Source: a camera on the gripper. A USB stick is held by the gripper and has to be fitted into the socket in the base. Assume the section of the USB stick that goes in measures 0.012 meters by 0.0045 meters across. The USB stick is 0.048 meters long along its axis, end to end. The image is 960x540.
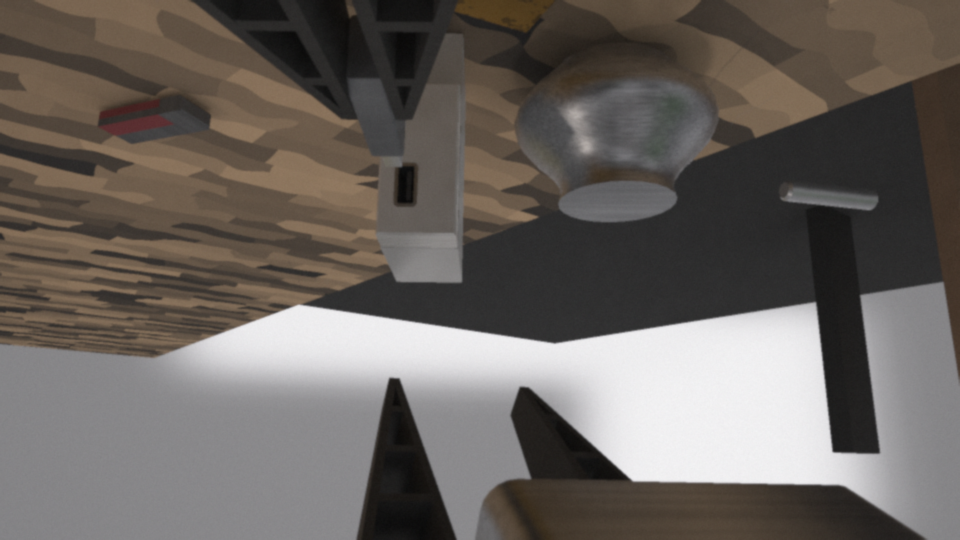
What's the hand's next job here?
It's lined up and straight, so slide it straight in.
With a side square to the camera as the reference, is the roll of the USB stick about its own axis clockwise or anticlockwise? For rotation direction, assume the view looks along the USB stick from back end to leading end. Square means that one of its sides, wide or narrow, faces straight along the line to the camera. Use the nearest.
Clockwise
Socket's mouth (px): (405, 184)
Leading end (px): (394, 146)
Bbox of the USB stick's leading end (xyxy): [385, 126, 403, 167]
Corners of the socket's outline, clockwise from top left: (398, 165), (414, 165), (413, 203), (396, 203)
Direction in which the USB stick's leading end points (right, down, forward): [0.01, 0.25, 0.97]
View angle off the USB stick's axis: 26°
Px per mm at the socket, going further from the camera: 3.0
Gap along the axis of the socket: 27.2 mm
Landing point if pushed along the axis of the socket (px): (405, 184)
